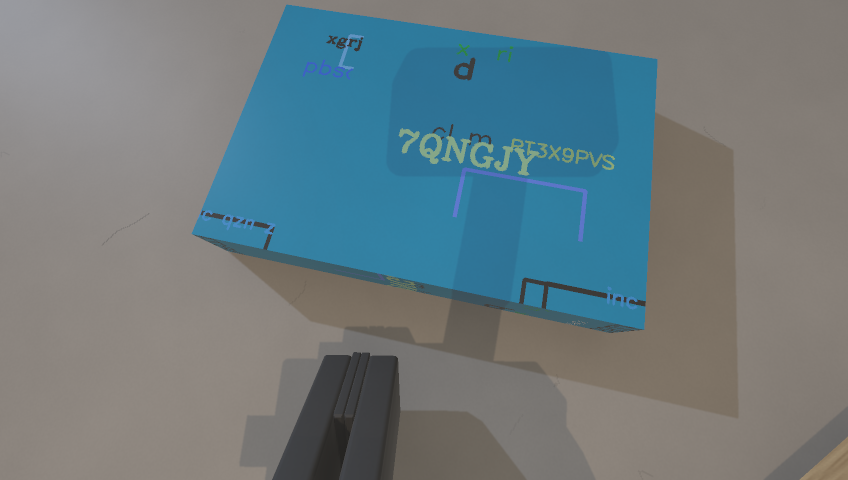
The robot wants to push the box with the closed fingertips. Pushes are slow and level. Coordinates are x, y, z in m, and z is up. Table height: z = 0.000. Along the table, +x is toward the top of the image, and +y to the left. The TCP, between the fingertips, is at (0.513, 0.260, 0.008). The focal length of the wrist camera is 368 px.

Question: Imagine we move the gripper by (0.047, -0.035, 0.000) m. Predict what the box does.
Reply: It slides, and turns counterclockwise by about 20° (seen from above).
